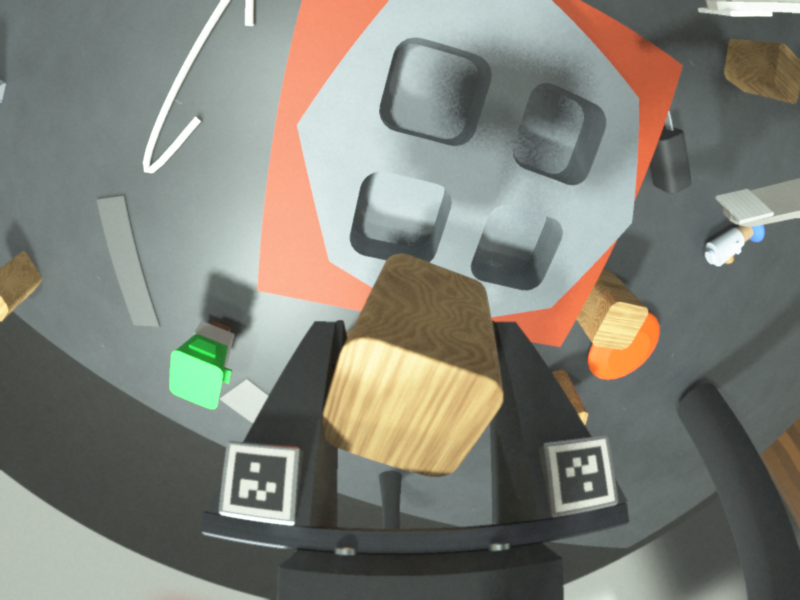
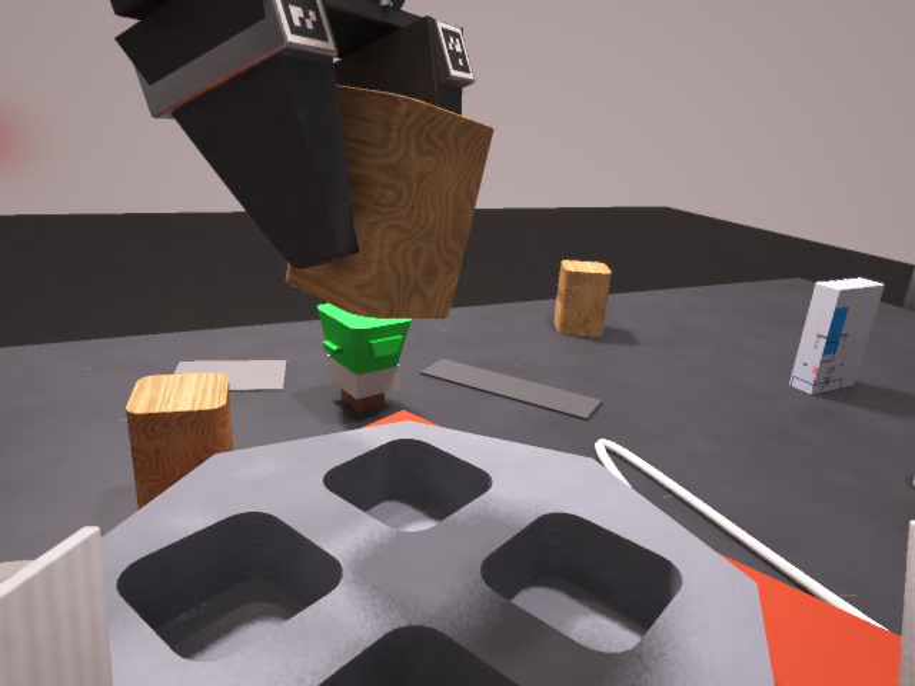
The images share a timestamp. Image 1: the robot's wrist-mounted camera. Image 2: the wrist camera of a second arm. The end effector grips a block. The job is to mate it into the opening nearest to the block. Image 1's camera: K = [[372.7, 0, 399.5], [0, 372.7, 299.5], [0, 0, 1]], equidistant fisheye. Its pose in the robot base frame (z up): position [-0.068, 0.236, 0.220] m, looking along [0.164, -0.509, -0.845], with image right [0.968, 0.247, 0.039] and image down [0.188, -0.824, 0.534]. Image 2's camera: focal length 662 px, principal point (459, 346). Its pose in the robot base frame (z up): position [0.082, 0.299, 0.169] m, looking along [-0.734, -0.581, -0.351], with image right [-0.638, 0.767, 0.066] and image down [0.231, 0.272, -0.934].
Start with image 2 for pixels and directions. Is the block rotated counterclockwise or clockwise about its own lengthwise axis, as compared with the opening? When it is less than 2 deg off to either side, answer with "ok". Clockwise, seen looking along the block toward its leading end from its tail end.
clockwise
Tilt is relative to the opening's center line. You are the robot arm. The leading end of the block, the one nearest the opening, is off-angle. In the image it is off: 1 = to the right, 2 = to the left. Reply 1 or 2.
2
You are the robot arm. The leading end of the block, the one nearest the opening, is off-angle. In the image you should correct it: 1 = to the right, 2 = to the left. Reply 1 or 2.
1
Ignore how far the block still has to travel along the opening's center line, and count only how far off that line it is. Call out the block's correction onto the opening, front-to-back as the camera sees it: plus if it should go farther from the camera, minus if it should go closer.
-1.2 mm
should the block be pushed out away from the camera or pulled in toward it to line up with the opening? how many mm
pulled in toward the camera, 1.2 mm
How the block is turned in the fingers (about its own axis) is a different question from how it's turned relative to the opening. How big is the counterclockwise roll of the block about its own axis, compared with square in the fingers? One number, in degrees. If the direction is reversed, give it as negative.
-18
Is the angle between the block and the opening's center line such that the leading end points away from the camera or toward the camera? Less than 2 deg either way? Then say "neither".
toward
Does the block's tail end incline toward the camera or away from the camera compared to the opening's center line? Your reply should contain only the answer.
away
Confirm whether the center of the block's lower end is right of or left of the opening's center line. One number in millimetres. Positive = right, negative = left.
-13.4
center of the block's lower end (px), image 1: (423, 312)
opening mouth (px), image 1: (399, 221)
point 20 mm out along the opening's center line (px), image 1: (401, 237)
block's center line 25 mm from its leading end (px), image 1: (416, 353)
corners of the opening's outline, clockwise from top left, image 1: (364, 167), (457, 189), (430, 270), (346, 252)
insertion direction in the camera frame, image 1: [-0.04, -0.53, 0.84]
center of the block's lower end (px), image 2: (368, 299)
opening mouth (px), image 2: (408, 479)
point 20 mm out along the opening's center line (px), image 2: (411, 421)
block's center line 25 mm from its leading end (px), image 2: (386, 209)
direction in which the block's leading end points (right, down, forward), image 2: [-0.24, 0.94, 0.24]
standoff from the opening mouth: 56.7 mm
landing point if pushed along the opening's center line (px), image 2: (364, 476)
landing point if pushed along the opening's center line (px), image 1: (412, 245)
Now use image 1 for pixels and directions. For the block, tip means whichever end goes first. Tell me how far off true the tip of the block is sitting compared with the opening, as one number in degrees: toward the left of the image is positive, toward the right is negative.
-9°
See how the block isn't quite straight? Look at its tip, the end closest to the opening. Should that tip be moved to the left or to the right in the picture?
Left
